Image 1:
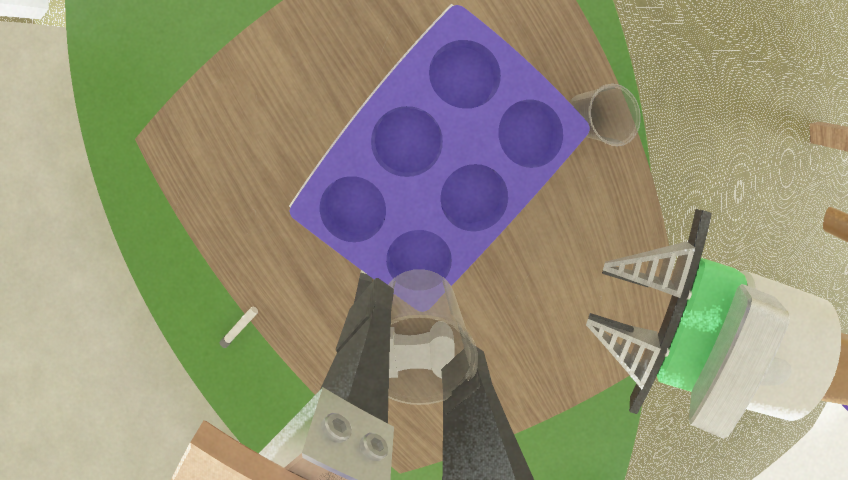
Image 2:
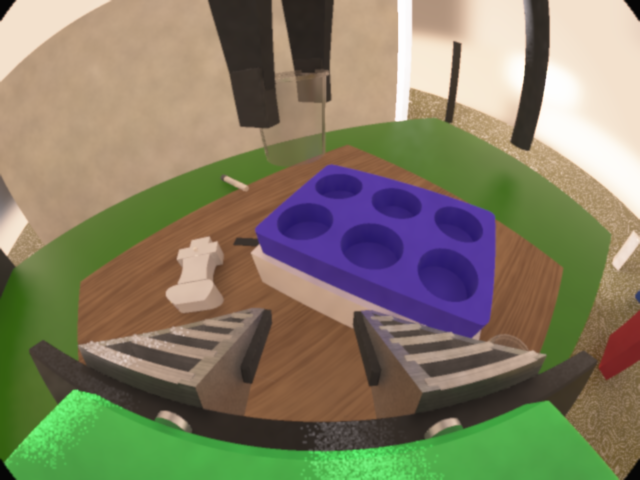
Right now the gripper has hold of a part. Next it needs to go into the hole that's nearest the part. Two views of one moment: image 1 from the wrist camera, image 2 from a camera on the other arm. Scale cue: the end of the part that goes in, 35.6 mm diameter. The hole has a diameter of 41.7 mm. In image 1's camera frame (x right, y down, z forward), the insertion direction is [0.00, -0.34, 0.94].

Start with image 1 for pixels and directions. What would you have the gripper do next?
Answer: It's lined up and straight, so slide it straight in.

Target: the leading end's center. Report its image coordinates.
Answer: [419, 302]

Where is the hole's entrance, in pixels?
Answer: [419, 261]

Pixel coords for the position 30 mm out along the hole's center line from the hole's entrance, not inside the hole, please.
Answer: [419, 281]

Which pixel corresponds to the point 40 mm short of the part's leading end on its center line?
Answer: [419, 351]

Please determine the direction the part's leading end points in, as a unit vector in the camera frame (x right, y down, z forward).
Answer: [0.00, -0.34, 0.94]

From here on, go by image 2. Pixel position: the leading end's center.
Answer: [295, 153]

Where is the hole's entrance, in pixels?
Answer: [304, 220]

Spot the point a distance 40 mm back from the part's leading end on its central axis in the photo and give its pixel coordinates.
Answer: [288, 88]

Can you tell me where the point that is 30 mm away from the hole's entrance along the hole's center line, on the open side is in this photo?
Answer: [300, 185]

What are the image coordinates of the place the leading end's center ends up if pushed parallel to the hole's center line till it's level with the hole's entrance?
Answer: [304, 220]

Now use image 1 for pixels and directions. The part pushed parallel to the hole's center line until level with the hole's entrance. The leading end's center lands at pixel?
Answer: [419, 261]
